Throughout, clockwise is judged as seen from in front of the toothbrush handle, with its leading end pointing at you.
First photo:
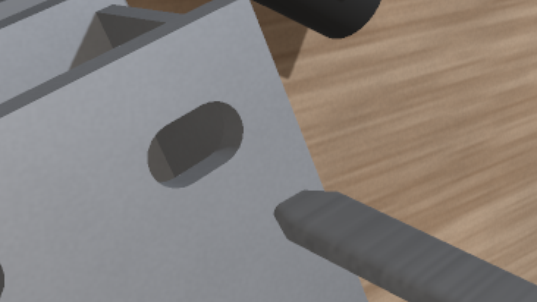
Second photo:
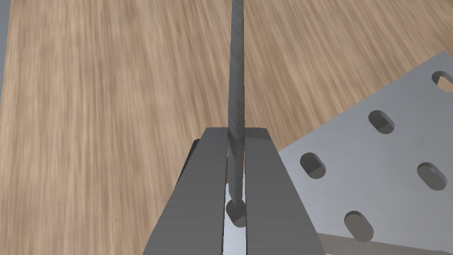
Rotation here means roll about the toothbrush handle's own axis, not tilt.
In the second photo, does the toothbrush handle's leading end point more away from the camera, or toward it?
Away

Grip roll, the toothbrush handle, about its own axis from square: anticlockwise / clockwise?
Clockwise
